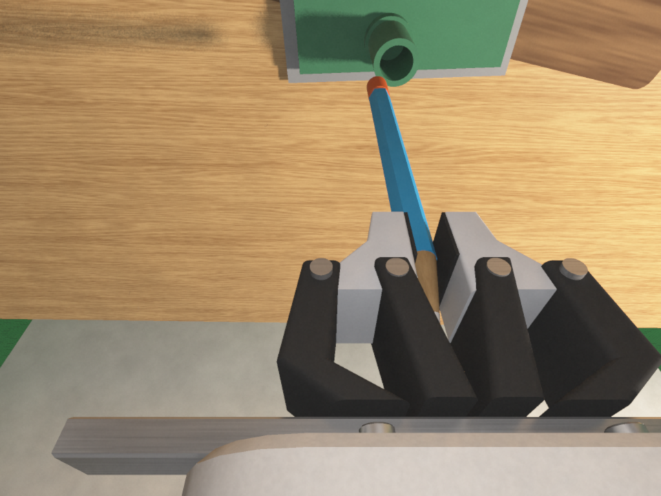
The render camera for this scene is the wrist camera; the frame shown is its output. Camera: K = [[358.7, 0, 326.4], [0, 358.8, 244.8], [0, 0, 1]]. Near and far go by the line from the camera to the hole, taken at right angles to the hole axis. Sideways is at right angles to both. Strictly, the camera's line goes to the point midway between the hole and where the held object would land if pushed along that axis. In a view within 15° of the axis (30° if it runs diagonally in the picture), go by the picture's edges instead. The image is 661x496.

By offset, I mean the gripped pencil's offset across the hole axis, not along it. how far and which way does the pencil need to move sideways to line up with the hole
12.1 mm right
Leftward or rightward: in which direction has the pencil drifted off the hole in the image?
Leftward
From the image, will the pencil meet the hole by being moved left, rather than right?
No
